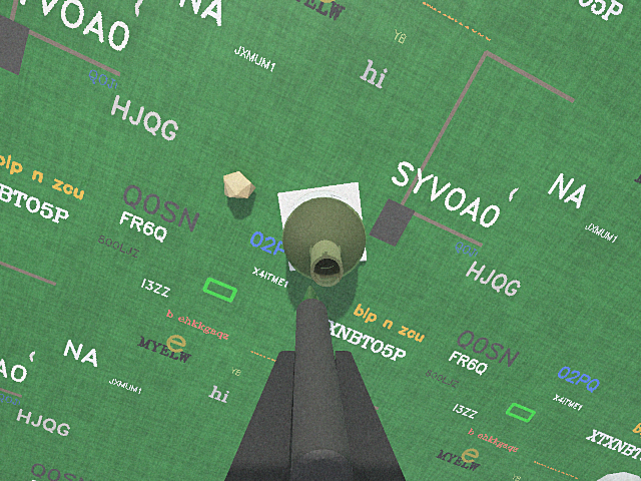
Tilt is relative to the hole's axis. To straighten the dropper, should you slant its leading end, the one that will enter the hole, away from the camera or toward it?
toward
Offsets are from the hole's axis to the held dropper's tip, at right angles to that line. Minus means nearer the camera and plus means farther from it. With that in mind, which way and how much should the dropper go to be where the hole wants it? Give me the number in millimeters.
-2.6 mm
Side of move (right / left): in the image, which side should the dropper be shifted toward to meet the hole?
Right
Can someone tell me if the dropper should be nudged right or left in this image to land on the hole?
It should be nudged right.
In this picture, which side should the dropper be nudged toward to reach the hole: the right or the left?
It should be nudged toward the right.
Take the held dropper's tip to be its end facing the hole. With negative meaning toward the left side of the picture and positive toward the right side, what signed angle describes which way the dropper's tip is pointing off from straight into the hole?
-2°
